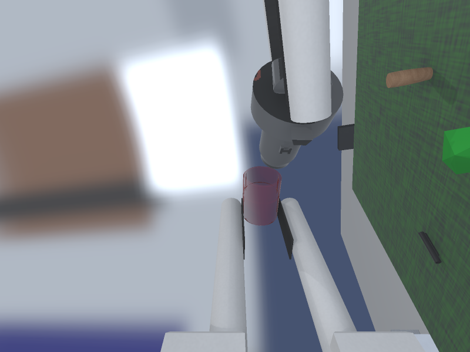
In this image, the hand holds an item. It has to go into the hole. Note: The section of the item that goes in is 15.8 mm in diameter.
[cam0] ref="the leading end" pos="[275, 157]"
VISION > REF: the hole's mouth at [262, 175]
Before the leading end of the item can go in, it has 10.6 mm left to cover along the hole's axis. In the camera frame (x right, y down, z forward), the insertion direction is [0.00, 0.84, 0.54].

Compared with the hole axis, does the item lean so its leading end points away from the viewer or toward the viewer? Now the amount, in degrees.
Away, 32°
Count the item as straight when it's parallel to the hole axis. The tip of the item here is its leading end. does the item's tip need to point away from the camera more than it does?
no
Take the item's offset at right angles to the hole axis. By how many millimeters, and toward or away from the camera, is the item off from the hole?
2.2 mm away from the camera.
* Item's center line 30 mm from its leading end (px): [286, 121]
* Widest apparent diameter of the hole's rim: 33 px
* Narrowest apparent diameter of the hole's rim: 18 px
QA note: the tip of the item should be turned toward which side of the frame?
Right
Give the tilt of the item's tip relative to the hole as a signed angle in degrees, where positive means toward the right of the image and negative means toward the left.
-5°
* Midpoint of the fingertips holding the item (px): [297, 101]
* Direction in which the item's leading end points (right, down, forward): [-0.01, 0.43, 0.90]
